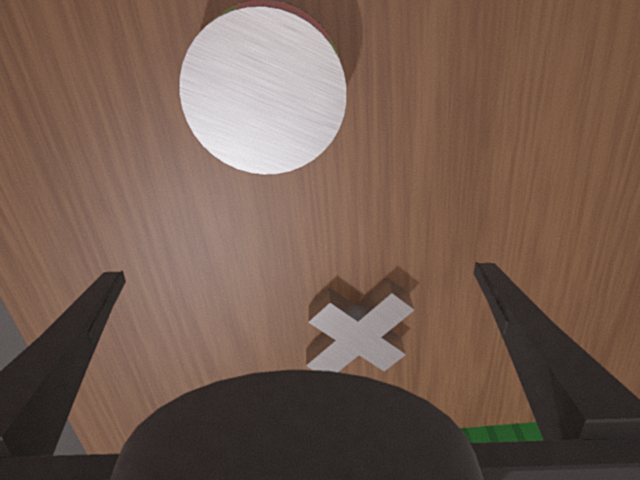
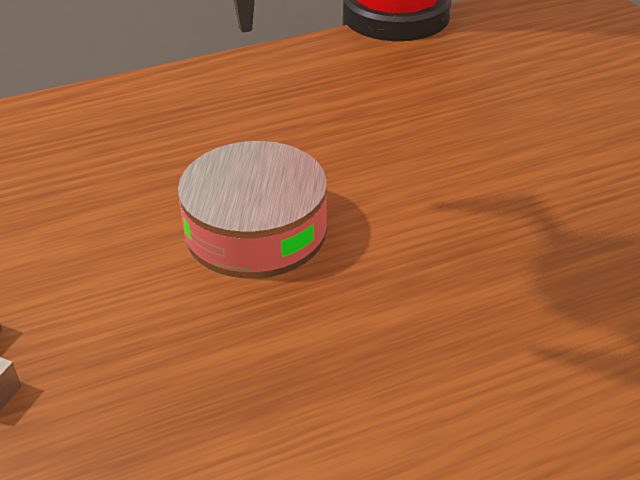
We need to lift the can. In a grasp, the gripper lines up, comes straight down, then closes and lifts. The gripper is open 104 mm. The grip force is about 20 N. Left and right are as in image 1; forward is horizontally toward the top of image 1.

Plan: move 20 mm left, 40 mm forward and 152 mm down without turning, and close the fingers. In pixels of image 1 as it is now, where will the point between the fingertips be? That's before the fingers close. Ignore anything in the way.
(262, 36)

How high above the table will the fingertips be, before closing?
18 mm

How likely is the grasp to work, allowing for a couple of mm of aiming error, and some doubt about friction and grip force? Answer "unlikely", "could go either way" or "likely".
could go either way

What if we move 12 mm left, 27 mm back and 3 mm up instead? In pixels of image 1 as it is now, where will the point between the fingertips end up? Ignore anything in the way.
(266, 346)

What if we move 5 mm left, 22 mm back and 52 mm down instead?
(291, 242)
